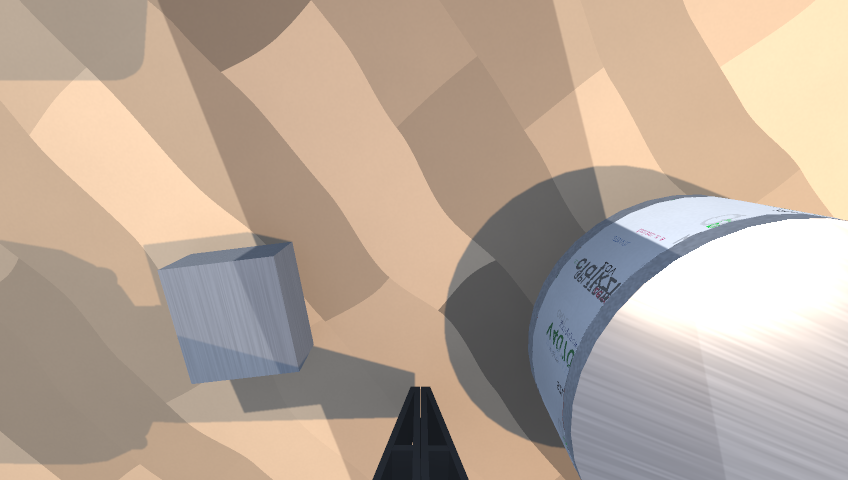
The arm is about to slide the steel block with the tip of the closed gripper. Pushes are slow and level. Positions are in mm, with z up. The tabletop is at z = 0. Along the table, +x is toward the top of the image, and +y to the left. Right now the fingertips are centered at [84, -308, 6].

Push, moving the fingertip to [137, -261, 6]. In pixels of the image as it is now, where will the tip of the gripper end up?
[242, 235]

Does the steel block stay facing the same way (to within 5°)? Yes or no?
No

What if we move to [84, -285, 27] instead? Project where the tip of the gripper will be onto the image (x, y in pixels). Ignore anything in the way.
[329, 464]

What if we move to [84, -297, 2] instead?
[385, 400]
